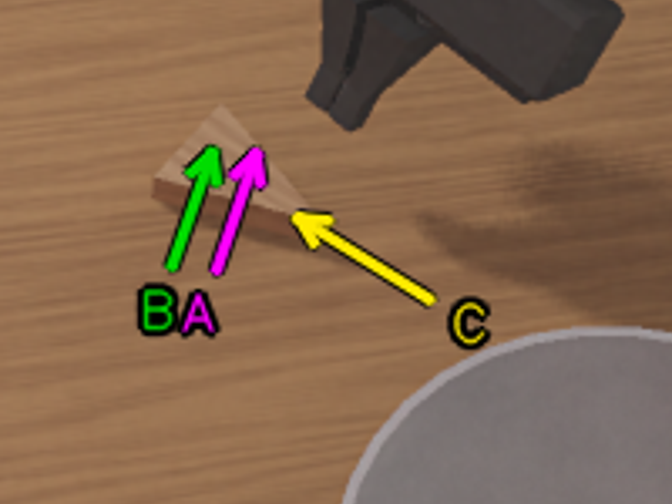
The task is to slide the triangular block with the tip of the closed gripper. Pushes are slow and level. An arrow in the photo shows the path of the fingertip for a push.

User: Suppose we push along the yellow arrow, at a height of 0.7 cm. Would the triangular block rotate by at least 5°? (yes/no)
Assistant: no
